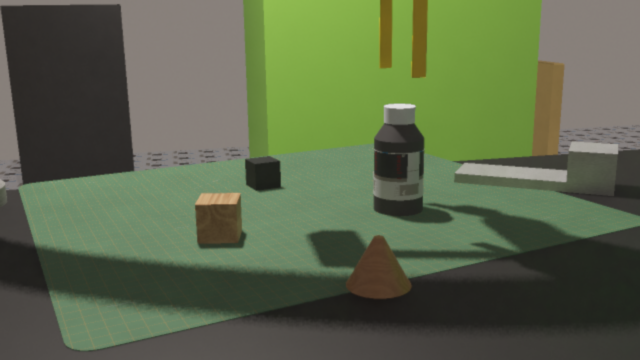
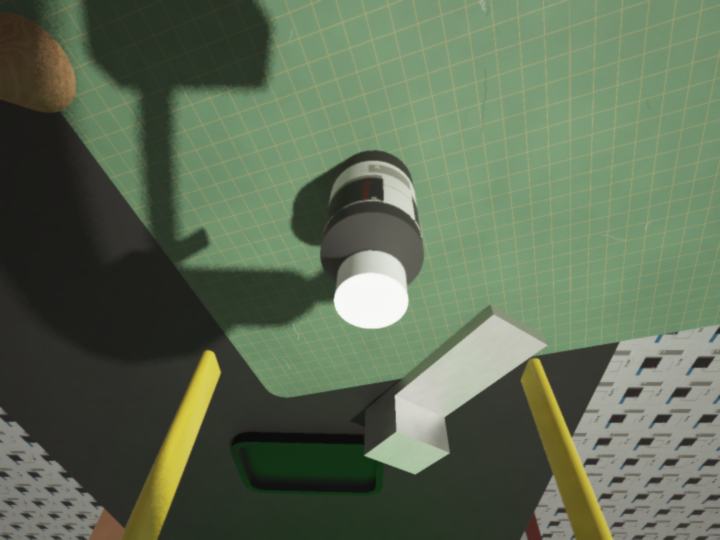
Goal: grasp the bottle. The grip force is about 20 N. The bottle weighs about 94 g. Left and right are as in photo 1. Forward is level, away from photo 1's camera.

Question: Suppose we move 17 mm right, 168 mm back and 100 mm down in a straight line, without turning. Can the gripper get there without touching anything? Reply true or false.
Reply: false
